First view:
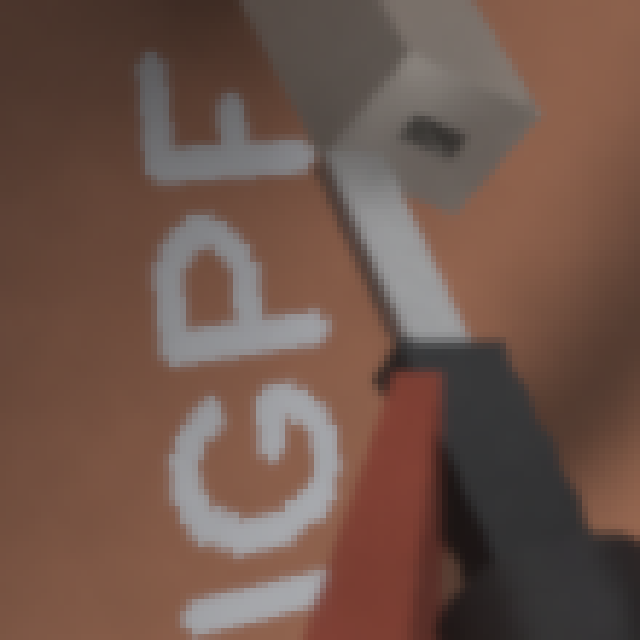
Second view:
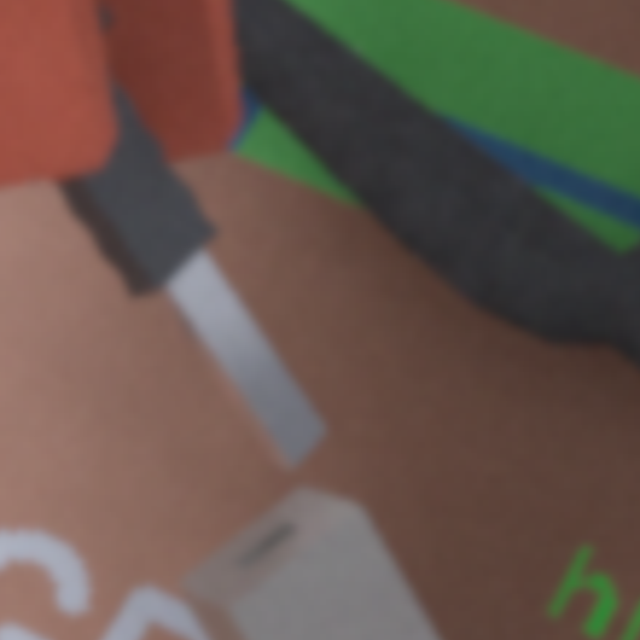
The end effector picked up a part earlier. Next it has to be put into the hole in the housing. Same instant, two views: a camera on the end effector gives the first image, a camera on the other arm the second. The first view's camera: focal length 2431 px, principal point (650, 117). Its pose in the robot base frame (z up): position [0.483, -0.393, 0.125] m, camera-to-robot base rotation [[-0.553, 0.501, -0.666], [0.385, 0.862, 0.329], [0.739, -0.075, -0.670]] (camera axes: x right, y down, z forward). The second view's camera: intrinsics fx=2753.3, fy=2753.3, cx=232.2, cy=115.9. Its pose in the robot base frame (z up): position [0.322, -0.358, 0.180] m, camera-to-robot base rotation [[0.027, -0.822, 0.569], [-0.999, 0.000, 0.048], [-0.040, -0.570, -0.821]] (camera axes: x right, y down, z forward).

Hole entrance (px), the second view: (265, 545)
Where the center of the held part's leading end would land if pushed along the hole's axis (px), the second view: (323, 484)
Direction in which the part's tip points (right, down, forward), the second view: [0.55, 0.81, 0.21]
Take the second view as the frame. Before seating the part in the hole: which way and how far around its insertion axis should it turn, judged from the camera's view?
clockwise 17°
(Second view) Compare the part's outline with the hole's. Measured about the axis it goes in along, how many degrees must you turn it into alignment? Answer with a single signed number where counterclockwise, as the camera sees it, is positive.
-17 degrees
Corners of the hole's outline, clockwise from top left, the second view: (233, 563), (285, 523), (298, 528), (246, 568)
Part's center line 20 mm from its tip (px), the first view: (475, 440)
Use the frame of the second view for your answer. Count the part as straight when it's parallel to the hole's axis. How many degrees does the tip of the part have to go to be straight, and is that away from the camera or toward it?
3°, away from the camera
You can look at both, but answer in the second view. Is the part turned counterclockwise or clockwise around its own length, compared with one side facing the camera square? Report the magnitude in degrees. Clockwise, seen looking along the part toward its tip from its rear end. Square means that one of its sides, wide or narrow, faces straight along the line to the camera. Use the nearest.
Can't tell exactly from this view: somewhere between 2 deg counterclockwise and 48 deg counterclockwise. A closer look or another angle would help.
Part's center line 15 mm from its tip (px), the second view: (173, 261)
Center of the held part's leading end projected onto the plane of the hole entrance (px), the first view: (332, 130)
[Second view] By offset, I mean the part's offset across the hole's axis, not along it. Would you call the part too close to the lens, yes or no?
No
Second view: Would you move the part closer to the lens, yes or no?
Yes
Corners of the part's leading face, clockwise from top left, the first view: (322, 149), (382, 153), (372, 171), (312, 167)
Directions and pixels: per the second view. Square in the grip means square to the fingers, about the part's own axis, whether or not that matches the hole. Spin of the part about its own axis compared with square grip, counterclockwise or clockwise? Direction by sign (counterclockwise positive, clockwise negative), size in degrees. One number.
-27
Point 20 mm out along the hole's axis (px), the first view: (568, 380)
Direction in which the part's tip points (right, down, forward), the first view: [-0.39, -0.68, 0.62]
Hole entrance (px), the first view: (433, 137)
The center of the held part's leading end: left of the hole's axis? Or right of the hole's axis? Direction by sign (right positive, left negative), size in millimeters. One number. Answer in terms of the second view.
5.1
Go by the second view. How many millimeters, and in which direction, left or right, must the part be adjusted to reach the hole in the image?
5.1 mm, left
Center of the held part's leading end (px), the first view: (348, 160)
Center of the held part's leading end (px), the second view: (304, 450)
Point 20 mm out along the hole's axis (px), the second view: (107, 281)
